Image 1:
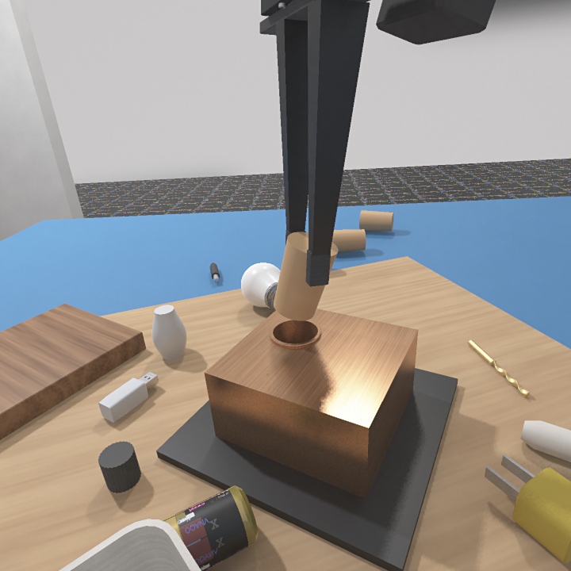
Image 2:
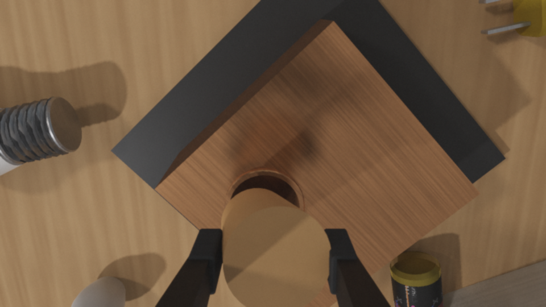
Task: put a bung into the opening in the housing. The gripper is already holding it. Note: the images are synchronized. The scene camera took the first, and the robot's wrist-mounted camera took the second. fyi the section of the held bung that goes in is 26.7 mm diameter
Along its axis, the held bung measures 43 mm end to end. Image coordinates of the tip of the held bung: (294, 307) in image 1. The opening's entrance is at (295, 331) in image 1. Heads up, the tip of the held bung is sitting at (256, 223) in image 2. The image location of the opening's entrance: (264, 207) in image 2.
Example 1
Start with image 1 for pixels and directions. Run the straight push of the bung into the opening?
Not yet. Tilt the bung's tail end 17° left and 6° farther from the camera, pivoting on its tip. Shift the bung 3 mm closer to the camera. Then guide it straight in.
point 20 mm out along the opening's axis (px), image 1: (293, 301)
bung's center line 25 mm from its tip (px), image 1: (304, 271)
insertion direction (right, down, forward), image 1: [0.06, 0.90, 0.43]
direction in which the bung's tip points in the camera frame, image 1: [-0.23, 0.84, 0.49]
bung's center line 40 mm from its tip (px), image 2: (276, 257)
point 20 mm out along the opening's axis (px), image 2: (263, 233)
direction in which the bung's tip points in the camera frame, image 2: [-0.17, -0.07, 0.98]
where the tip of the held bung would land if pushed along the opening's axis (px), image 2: (258, 205)
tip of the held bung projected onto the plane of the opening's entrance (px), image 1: (295, 328)
